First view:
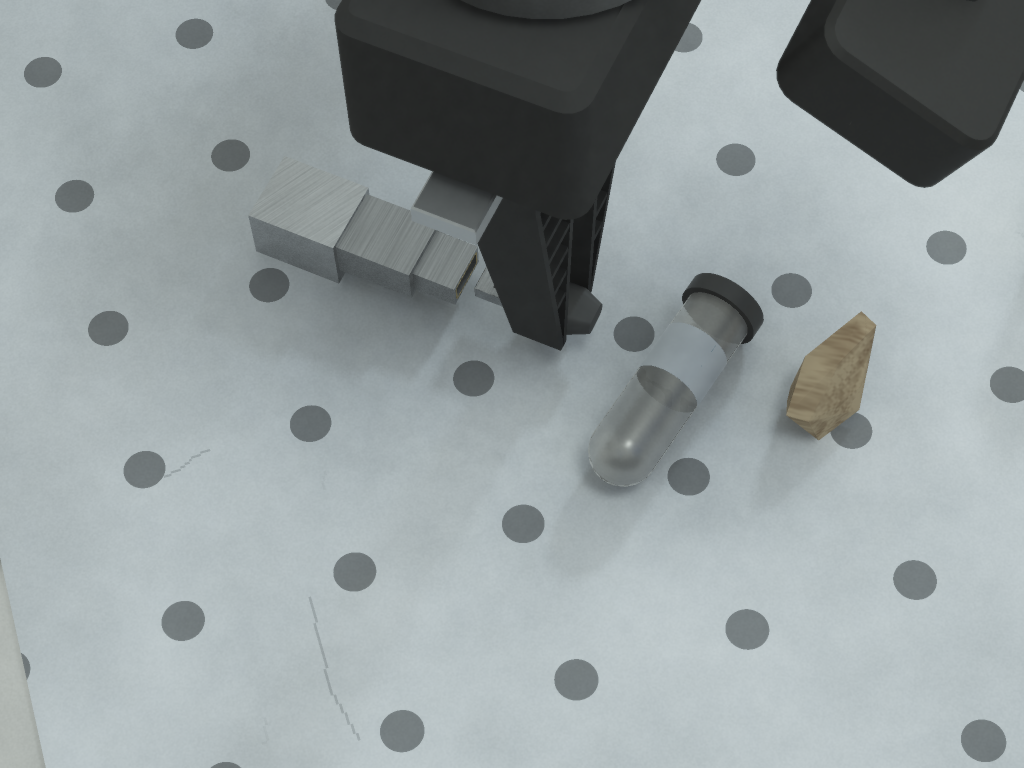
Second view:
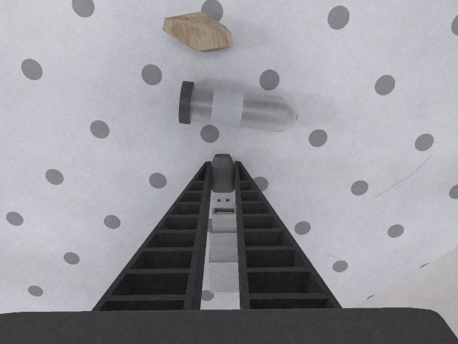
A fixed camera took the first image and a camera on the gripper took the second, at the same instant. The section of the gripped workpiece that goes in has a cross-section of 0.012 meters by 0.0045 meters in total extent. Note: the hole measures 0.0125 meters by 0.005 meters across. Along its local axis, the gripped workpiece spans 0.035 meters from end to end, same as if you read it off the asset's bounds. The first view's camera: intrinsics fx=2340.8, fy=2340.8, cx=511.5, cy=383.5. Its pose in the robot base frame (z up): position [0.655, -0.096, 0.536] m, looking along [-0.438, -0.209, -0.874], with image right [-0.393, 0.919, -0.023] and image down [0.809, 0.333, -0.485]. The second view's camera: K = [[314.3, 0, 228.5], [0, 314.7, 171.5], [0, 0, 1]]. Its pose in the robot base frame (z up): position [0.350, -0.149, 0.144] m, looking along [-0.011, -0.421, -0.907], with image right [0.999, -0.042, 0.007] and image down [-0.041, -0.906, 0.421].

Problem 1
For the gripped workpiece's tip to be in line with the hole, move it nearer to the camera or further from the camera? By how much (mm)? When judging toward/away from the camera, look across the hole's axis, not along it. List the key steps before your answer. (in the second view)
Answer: The second view: tip at [223, 206], hole at [224, 210]
The first view: tip at [483, 275], hole at [466, 275]
Let g be the gap along the axis, d the offset away from the second view's camera, and s the offset to the right in the second view
s ≈ -0.4 mm
In the second view it looks 2.9 mm out along the axis: 0.85 g + 0.53 d = 2.9
In the first view it looks -1.7 mm across the axis (down is positive): 0.46 d + 0.89 s = -1.7
Solving: g = 5.2 mm, d = -2.9 mm
Answer: 2.9 mm further
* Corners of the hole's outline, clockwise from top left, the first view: [475, 253], [476, 263], [457, 297], [456, 288]
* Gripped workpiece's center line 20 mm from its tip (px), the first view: [547, 300]
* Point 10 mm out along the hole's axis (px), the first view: [498, 287]
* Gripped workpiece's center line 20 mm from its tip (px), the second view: [223, 178]
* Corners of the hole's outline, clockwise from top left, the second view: [214, 209], [233, 208], [233, 212], [214, 213]
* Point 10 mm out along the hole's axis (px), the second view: [224, 197]
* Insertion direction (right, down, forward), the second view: [0.01, 0.91, 0.42]
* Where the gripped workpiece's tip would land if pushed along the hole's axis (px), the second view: [223, 213]
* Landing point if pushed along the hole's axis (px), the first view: [466, 269]
